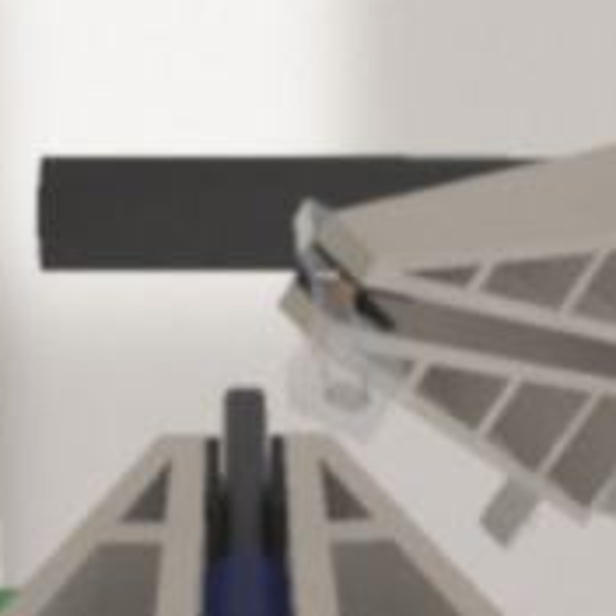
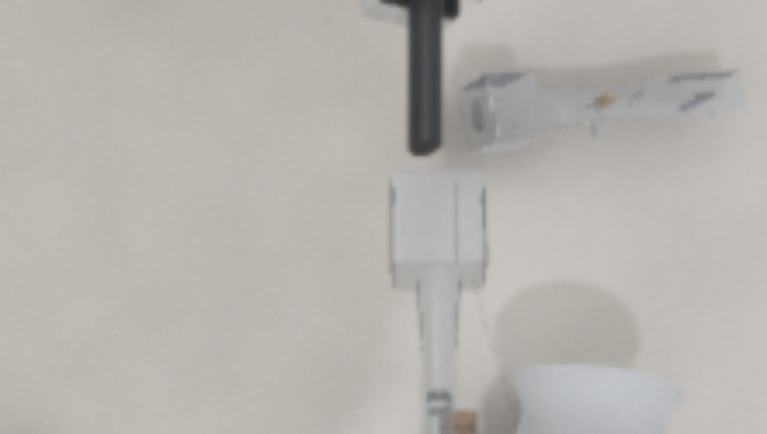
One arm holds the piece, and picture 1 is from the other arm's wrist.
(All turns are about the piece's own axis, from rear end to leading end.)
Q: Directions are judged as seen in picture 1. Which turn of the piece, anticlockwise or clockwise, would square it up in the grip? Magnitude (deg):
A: 0 deg
